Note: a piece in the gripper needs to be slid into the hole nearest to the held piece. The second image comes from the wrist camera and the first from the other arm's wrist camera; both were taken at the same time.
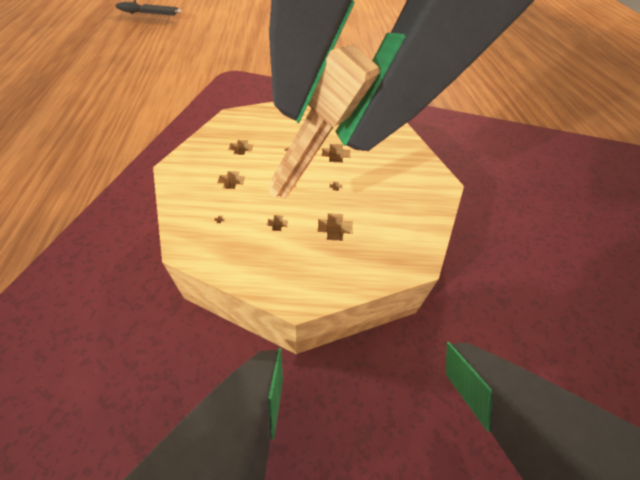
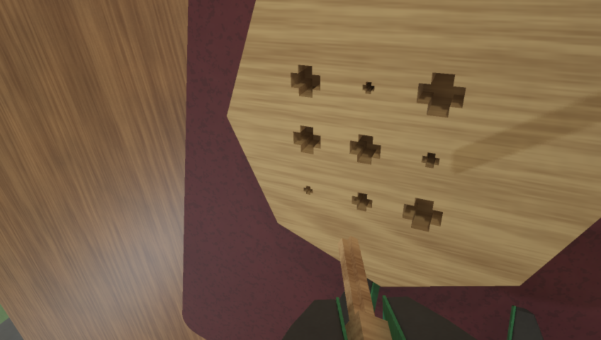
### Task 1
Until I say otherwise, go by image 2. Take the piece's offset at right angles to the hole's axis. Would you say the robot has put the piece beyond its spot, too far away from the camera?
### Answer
Yes
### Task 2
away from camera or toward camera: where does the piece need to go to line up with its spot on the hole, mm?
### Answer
toward camera, 3.0 mm
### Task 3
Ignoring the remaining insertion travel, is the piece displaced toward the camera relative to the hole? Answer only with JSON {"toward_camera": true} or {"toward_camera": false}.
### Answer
{"toward_camera": false}
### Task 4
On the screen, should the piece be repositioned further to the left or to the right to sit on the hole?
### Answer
It should be repositioned further to the left.
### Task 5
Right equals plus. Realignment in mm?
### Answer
-2.9 mm
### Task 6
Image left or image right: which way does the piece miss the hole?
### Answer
Image right
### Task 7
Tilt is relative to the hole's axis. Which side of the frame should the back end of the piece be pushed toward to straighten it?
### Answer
Left
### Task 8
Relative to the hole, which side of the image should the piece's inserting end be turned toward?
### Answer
Right
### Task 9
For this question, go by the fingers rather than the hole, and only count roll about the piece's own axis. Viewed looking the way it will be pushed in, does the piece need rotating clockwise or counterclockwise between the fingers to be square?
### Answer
counterclockwise
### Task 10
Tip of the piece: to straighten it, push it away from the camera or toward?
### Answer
Toward
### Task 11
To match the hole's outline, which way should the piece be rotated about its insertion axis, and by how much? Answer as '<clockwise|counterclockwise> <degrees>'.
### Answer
counterclockwise 30
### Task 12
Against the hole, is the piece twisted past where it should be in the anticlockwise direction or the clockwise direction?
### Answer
clockwise
